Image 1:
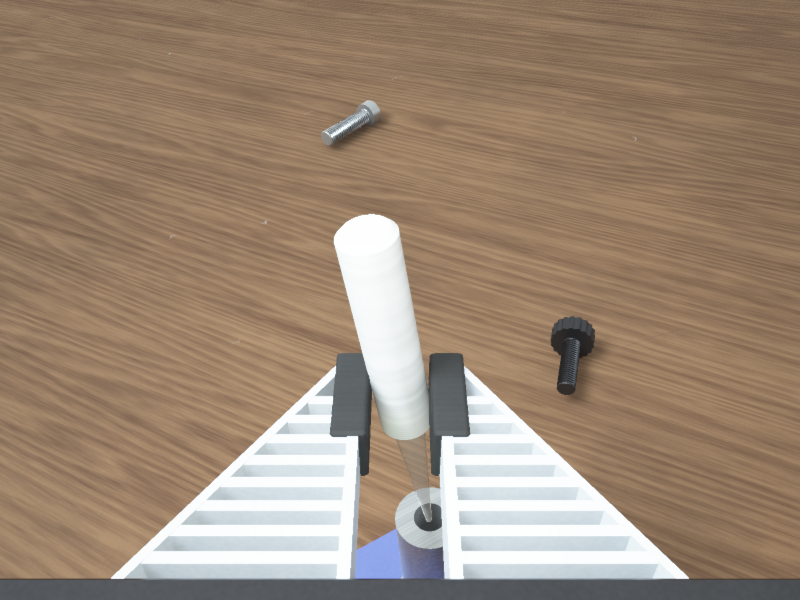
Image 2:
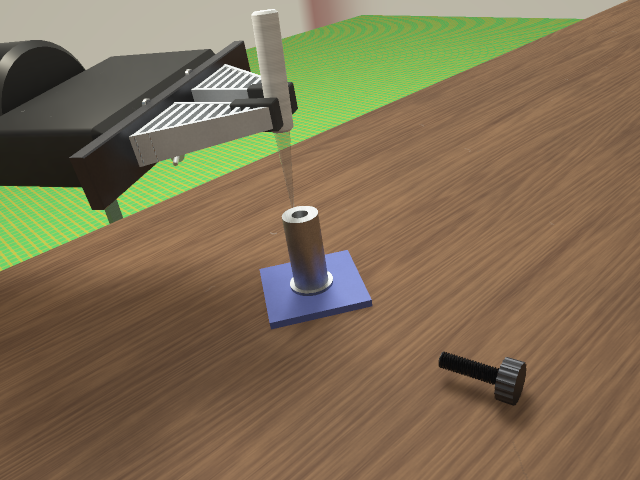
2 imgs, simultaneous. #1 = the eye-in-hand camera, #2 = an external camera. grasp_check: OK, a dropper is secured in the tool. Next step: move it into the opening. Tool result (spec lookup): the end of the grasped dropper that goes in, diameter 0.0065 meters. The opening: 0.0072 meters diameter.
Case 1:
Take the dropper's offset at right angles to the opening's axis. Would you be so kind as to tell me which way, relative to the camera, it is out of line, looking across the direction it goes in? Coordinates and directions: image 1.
Toward the camera
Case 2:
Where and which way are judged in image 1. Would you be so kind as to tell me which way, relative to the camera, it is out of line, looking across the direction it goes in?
Toward the camera
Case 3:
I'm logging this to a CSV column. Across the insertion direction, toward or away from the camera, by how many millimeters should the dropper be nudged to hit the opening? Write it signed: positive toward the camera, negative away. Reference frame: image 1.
-2.6
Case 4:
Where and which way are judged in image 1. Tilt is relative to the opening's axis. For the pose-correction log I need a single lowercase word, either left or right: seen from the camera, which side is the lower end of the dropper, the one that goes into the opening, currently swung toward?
right
